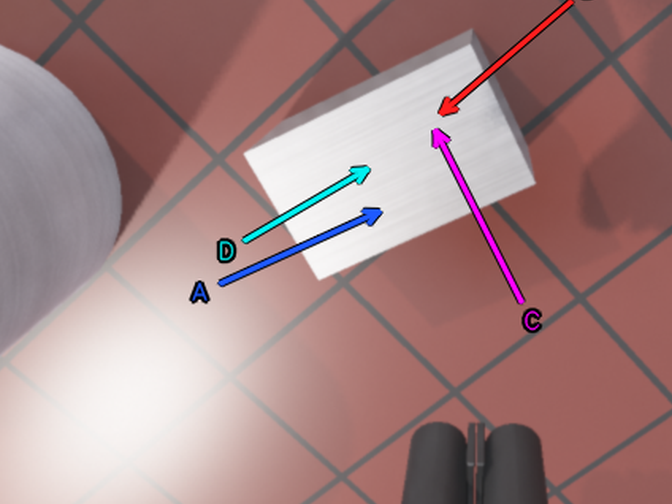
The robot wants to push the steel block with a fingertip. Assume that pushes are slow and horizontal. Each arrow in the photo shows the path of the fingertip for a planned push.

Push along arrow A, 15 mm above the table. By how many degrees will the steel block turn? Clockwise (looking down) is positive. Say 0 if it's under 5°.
-27
